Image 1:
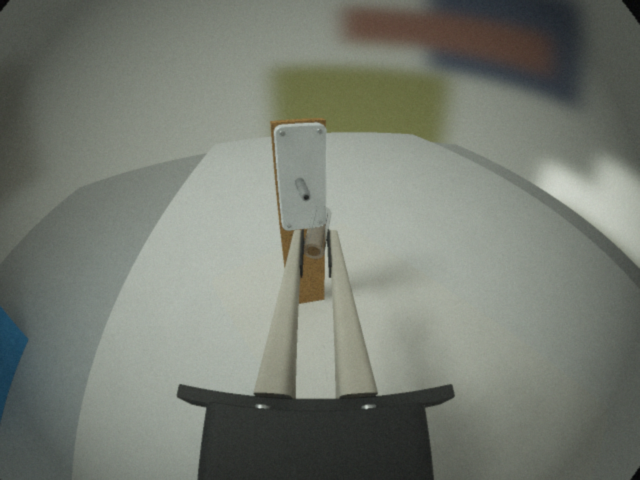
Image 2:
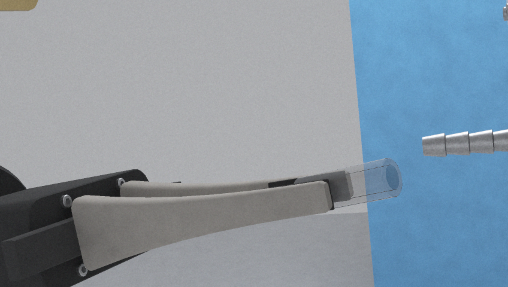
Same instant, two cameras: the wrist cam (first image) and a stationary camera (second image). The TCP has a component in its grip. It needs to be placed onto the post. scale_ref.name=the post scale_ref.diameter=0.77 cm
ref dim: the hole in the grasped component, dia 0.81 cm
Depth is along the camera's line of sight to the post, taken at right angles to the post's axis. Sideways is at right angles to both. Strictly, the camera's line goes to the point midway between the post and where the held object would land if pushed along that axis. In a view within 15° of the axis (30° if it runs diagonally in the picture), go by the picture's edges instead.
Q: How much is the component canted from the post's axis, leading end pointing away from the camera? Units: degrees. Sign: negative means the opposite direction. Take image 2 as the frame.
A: -23

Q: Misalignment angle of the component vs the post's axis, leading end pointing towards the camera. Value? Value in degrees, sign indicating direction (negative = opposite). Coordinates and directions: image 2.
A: 23

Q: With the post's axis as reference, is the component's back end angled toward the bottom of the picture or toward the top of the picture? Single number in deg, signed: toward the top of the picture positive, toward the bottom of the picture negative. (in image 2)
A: -8

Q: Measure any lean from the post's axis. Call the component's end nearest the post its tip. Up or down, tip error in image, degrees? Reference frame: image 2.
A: Up 8°

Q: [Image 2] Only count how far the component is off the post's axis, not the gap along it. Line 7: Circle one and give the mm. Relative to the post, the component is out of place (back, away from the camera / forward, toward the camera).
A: Forward, toward the camera, 8 mm

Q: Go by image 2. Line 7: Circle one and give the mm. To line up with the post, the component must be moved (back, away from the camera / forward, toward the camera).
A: Back, away from the camera, 8 mm
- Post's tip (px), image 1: (306, 197)
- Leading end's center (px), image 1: (322, 212)
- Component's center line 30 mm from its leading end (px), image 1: (314, 245)
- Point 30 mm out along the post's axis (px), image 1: (315, 218)
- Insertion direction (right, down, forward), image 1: [-0.21, -0.57, 0.79]
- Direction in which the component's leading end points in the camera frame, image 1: [0.16, -0.72, 0.67]
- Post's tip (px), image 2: (423, 146)
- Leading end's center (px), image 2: (392, 177)
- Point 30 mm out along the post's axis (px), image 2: (330, 152)
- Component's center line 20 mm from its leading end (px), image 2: (339, 188)
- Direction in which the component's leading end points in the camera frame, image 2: [0.77, -0.21, -0.60]
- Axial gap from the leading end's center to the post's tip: 10 mm
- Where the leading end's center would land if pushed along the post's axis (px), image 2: (423, 175)
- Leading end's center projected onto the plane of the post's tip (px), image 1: (318, 206)
